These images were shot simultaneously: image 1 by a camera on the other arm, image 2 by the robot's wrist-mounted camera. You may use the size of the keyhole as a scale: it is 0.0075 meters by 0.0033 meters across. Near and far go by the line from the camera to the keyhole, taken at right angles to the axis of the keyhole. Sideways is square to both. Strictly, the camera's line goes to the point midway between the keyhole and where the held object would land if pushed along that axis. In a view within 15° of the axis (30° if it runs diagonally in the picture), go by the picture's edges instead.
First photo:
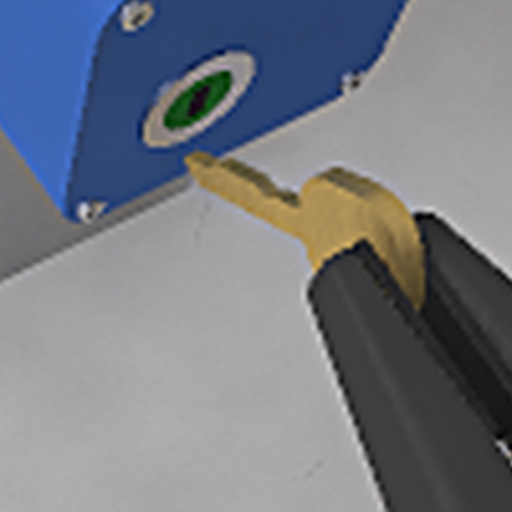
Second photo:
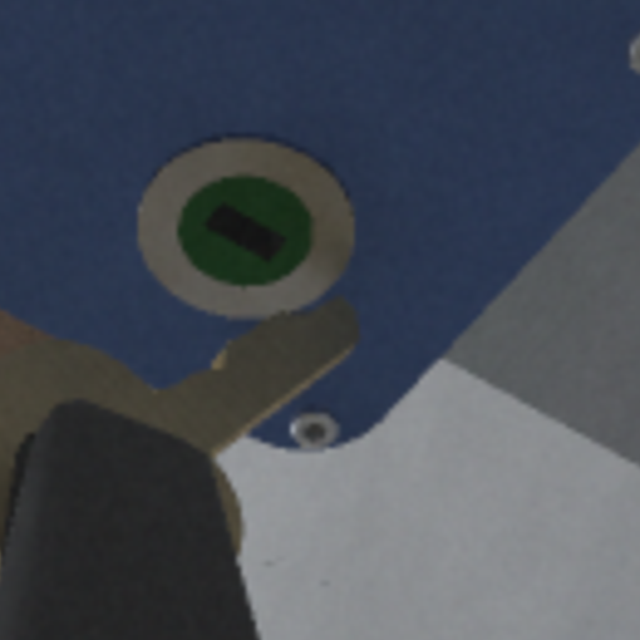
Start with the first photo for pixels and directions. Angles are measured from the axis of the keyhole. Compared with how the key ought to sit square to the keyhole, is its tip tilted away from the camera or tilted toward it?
Away from the camera
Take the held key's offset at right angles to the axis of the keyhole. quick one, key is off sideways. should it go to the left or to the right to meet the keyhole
to the right
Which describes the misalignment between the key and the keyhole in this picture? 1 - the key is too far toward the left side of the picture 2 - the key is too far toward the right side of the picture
1
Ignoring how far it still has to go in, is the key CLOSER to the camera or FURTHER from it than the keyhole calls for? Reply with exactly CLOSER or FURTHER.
FURTHER
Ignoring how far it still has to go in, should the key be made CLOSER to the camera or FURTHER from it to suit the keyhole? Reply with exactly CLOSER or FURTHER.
CLOSER
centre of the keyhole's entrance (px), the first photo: (198, 101)
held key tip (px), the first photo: (192, 158)
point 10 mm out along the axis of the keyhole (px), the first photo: (234, 147)
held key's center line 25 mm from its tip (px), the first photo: (289, 209)
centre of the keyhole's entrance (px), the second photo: (245, 232)
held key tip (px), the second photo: (340, 312)
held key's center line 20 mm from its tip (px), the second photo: (234, 385)
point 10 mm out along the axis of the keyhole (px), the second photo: (239, 300)
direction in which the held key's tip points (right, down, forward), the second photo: [0.46, -0.10, 0.88]
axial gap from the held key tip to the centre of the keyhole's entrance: 3 mm
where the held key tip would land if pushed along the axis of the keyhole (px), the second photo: (340, 291)
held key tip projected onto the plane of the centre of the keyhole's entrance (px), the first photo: (181, 144)
